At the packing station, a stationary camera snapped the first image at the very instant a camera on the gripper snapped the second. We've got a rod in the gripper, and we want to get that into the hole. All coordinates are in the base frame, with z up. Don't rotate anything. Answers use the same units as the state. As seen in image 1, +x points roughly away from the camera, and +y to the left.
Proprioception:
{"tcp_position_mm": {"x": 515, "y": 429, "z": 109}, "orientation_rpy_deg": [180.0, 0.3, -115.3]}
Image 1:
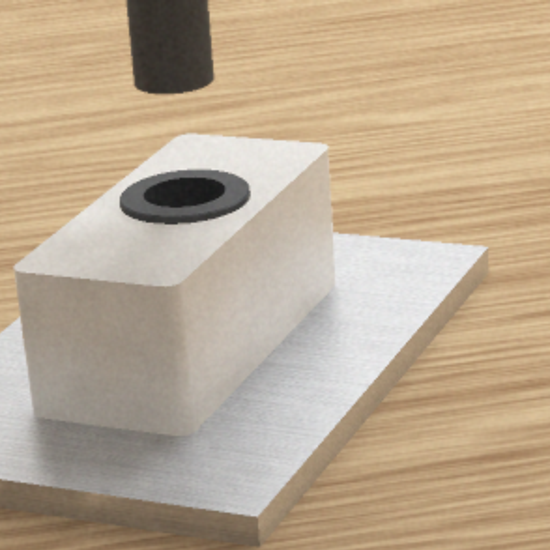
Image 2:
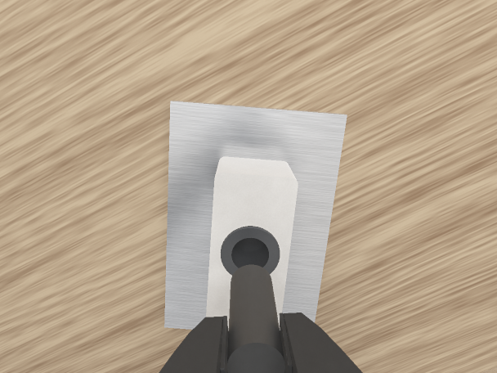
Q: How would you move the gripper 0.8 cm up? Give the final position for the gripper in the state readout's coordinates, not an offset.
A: {"x": 515, "y": 429, "z": 117}
